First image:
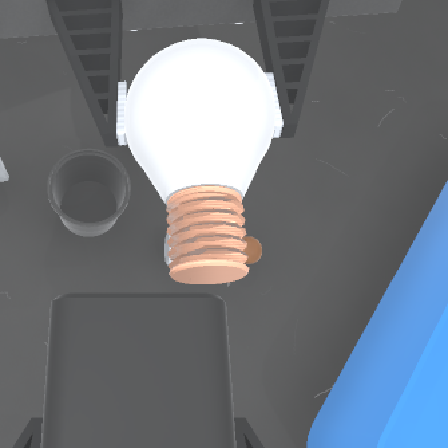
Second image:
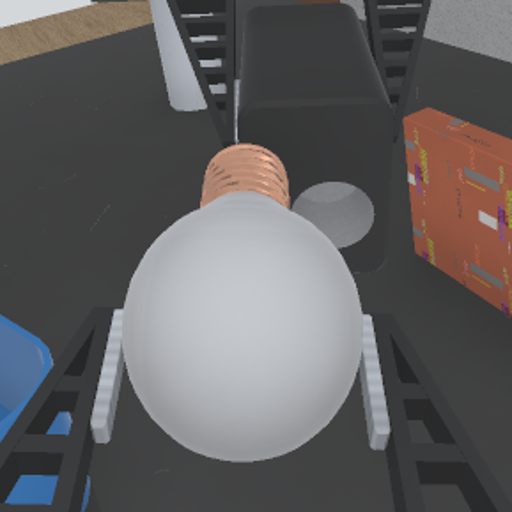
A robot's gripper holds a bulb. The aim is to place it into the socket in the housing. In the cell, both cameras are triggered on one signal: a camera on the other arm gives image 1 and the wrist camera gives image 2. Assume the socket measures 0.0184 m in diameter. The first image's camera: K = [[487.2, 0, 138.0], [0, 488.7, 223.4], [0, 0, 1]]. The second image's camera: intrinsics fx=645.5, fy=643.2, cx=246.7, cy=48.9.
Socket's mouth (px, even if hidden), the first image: (123, 323)
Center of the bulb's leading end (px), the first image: (208, 275)
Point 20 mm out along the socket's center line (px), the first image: (124, 242)
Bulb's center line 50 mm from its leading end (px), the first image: (195, 76)
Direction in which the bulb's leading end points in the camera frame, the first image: [0.01, 0.93, -0.36]
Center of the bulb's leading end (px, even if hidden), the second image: (245, 177)
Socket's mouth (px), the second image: (332, 216)
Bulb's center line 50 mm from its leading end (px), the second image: (241, 392)
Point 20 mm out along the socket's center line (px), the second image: (342, 282)
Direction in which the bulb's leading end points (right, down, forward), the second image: [0.01, -0.38, 0.93]
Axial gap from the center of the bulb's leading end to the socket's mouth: 6.8 mm
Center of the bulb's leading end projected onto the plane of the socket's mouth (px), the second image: (246, 158)
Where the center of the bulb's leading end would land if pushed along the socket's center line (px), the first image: (210, 308)
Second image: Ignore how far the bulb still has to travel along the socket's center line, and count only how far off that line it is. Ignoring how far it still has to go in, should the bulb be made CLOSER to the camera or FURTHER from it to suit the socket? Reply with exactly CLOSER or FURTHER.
FURTHER
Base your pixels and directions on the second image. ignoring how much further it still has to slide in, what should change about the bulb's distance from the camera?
make it farther
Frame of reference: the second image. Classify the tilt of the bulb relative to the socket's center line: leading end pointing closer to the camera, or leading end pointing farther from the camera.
Farther
